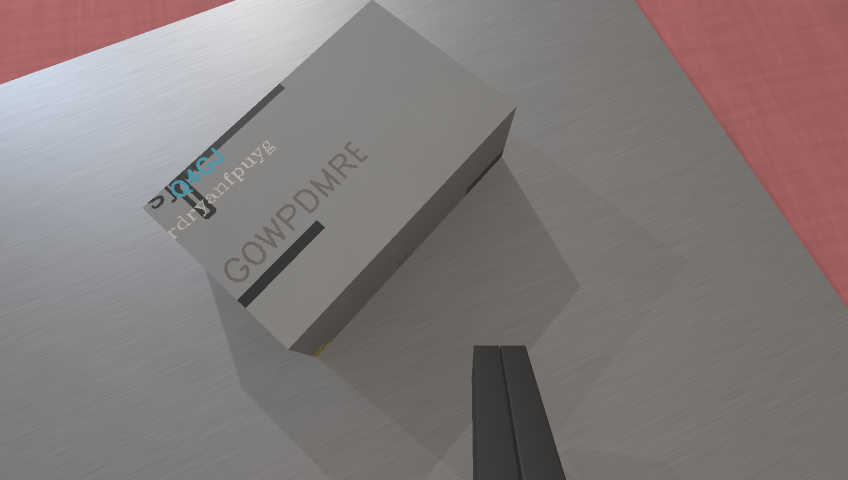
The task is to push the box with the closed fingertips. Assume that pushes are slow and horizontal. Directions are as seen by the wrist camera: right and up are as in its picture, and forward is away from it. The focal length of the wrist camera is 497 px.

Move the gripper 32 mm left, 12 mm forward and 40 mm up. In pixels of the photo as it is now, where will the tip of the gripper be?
(372, 204)

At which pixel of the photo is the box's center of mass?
(344, 179)

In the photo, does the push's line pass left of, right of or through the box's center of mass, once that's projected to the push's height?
Through it

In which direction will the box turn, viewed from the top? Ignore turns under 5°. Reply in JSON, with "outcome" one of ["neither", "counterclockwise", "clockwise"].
{"outcome": "neither"}
